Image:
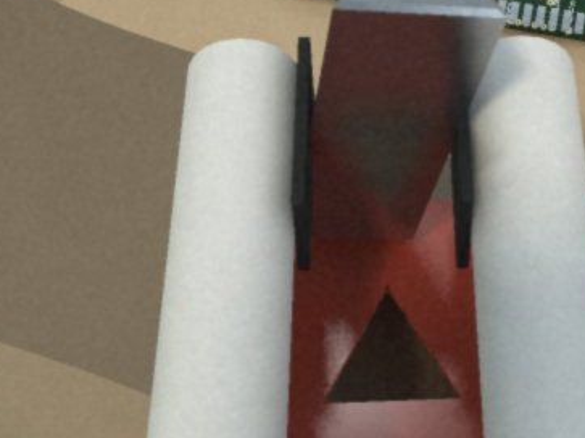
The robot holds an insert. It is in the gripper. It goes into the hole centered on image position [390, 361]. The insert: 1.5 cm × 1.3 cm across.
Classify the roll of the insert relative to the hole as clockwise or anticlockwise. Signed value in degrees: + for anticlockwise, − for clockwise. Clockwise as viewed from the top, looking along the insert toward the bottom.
-1
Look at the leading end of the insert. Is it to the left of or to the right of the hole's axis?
left
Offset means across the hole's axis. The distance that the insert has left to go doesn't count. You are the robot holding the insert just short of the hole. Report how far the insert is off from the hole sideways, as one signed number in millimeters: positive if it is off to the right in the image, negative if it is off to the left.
-4.0 mm
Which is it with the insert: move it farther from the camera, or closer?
Move it closer to the camera, 19.0 mm.
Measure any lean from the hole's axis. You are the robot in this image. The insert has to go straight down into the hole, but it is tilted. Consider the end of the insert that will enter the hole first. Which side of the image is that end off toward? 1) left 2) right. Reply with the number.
1
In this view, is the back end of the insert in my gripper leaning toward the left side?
No
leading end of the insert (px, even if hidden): (351, 206)
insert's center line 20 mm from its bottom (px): (369, 141)
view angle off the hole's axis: 14 degrees
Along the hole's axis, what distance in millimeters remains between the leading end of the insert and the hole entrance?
Can't tell exactly from nearly end-on: probably 0 to 5 mm. A side view would settle it.
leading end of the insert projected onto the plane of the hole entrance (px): (351, 213)
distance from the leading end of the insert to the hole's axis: 19.4 mm
